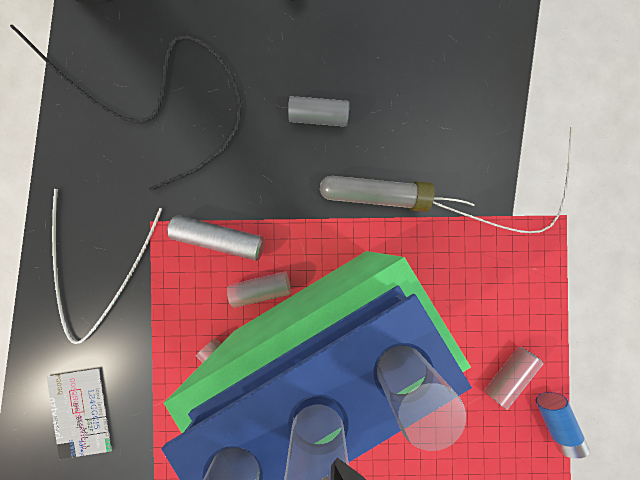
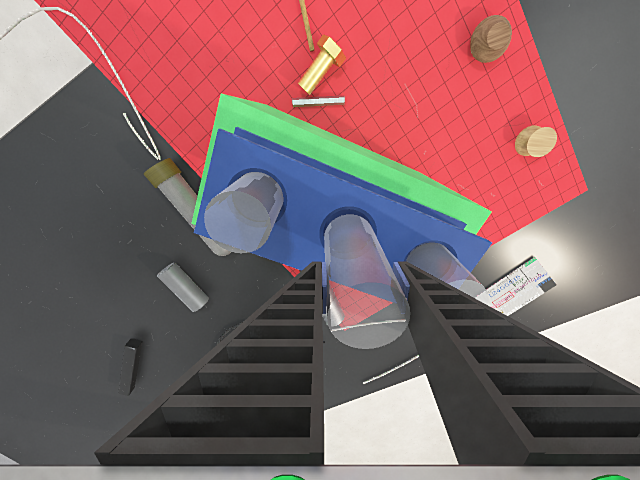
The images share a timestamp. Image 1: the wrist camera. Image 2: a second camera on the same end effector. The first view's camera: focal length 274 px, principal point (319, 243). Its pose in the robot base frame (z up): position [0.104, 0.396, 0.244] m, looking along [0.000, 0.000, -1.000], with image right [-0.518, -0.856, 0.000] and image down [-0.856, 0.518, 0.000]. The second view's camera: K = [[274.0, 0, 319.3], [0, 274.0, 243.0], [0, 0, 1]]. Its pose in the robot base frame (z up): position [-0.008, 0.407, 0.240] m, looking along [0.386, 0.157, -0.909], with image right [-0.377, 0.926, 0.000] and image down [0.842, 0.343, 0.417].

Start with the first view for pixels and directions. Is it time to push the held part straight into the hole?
Yes. It's lined up and straight, so guide it straight in.
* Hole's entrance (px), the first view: (318, 424)
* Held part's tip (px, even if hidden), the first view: (317, 429)
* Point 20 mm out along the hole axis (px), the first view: (318, 459)
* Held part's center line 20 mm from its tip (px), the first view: (317, 465)
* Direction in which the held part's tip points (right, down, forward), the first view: [-0.01, 0.00, 1.00]
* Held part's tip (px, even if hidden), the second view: (348, 237)
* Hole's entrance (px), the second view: (348, 234)
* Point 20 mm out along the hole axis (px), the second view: (352, 252)
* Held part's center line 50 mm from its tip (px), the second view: (364, 301)
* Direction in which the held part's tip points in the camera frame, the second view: [0.00, -0.41, 0.91]
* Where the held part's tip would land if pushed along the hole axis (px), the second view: (348, 234)
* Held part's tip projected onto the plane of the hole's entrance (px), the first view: (317, 424)
